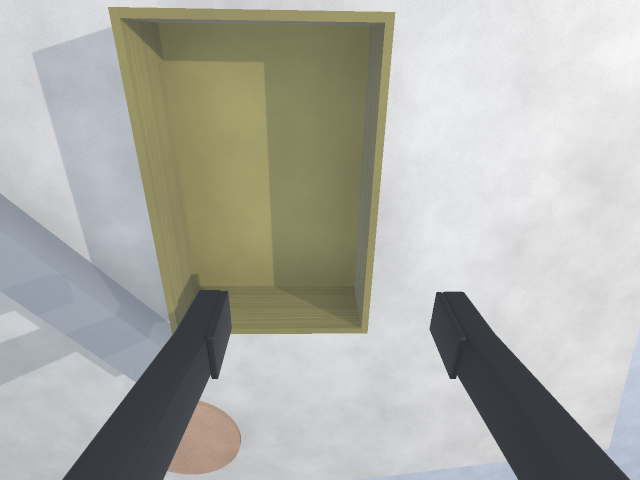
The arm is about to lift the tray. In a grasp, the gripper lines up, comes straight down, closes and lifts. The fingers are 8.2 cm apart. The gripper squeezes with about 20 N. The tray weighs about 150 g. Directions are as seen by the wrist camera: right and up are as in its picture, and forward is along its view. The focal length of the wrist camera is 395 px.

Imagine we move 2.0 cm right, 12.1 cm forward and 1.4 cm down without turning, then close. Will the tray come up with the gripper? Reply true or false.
false
